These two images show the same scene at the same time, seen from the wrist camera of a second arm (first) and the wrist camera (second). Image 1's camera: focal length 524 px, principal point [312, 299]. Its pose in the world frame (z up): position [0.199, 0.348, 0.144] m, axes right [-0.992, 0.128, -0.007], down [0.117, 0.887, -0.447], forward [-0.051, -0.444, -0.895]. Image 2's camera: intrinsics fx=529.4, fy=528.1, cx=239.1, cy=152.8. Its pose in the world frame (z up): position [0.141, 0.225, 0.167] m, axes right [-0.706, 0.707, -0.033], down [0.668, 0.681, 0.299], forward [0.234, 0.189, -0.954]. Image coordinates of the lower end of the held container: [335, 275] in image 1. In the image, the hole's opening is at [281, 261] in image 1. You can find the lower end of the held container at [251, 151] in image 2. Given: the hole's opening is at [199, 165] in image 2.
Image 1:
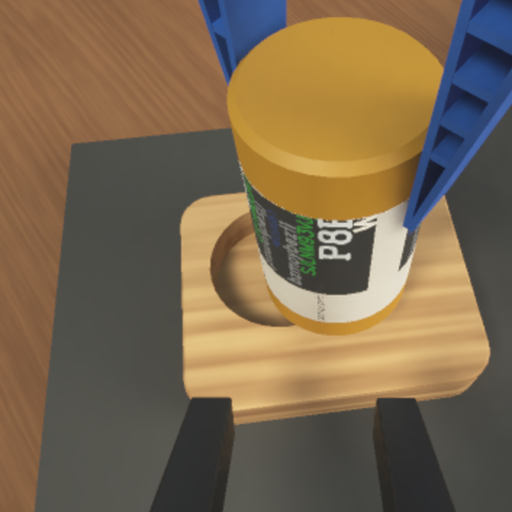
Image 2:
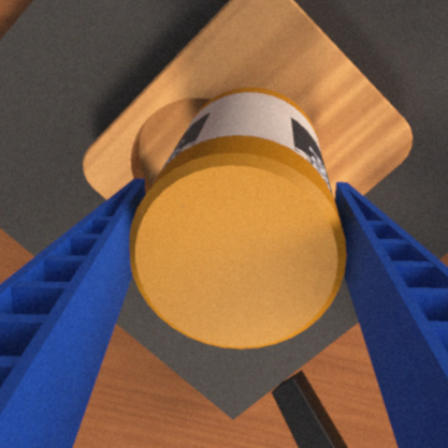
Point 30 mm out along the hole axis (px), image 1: [275, 209]
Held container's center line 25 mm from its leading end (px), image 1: [335, 232]
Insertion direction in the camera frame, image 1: [0.01, 0.45, 0.89]
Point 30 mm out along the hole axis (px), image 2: [188, 197]
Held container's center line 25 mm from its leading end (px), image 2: [247, 176]
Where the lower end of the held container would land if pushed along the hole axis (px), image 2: [251, 149]
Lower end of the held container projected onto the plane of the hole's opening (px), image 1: [335, 278]
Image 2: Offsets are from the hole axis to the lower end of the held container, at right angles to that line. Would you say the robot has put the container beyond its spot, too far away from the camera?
No
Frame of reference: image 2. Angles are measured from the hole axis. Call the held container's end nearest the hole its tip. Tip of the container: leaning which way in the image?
Right
